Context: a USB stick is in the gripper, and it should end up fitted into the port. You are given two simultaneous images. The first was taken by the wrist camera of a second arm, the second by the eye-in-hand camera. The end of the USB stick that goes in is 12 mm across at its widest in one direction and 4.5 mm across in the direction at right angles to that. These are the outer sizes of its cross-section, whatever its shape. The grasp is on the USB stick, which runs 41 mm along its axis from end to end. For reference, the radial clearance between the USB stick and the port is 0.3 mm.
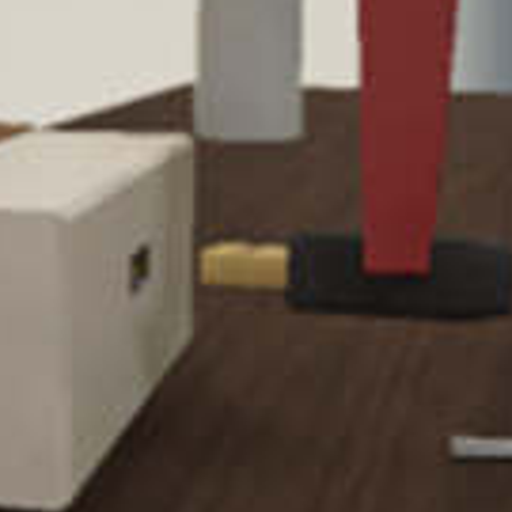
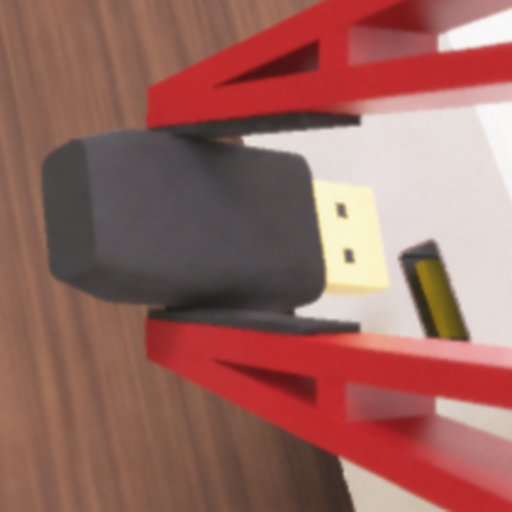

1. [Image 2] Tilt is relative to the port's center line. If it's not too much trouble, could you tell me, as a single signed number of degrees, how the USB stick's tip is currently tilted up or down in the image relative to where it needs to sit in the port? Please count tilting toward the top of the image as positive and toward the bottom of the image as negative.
-4.8°
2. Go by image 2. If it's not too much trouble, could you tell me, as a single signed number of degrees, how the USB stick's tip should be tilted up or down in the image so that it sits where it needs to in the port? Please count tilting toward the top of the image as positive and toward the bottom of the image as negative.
+4.8°
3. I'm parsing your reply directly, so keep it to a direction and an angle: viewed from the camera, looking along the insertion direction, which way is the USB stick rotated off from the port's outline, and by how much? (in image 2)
clockwise 5.9°
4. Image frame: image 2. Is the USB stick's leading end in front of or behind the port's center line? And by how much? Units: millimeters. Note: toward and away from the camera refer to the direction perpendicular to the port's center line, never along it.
0 mm
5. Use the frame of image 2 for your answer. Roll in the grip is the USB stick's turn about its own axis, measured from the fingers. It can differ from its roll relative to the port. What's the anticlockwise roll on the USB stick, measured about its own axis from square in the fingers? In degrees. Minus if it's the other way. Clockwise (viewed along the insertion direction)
16.5
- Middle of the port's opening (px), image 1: [139, 268]
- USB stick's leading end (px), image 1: [211, 263]
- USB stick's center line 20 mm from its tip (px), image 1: [356, 272]
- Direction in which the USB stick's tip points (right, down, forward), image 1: [-0.96, -0.05, 0.26]
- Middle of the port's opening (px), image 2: [433, 297]
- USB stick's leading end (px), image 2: [366, 242]
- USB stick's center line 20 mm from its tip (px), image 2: [231, 227]
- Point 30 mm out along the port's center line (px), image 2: [244, 303]
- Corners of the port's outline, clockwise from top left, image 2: [399, 255], [434, 240], [470, 342], [433, 354]
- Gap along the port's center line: 11 mm
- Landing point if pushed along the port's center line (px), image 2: [434, 242]
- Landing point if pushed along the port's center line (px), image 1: [130, 259]
